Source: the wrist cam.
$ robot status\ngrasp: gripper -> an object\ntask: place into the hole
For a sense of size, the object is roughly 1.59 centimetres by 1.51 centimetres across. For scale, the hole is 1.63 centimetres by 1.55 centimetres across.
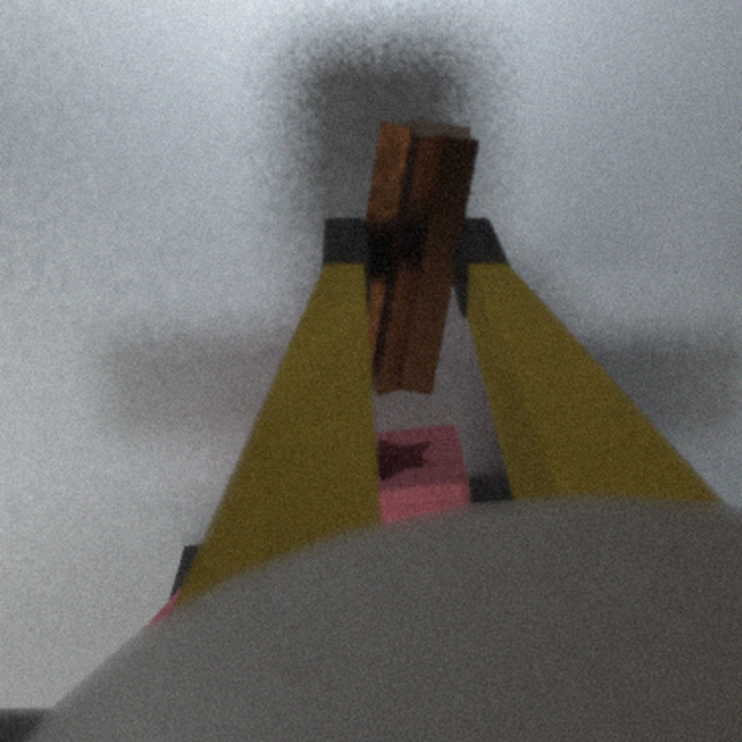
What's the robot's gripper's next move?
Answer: Tilt the object's back end 16° left and 4° farther from the camera, pivoting on its tip. Shift the object 0.0009 m left and 0.0017 m farther from the camera. Then slide it straight in.

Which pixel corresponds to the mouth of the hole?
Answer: (395, 457)

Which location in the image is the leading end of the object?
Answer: (390, 377)

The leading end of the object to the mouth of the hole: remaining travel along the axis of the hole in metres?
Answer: 0.0159 m

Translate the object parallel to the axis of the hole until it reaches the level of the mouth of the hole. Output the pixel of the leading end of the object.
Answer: (401, 461)

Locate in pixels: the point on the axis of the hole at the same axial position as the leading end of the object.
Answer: (384, 374)

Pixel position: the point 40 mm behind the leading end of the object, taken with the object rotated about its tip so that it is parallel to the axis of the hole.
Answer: (359, 146)

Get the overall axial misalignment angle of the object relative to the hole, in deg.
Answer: 16°
